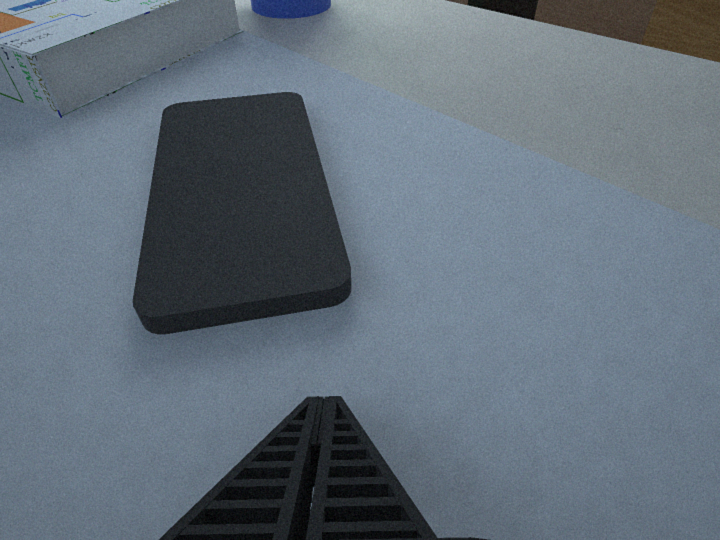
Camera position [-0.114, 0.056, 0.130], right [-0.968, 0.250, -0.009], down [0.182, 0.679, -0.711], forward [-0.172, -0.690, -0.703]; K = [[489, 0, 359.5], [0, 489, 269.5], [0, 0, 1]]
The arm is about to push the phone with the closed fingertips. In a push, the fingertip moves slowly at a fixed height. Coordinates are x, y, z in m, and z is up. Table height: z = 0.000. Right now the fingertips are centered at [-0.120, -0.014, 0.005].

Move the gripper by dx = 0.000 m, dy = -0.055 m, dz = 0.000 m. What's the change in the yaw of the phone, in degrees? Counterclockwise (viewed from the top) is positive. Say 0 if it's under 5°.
0
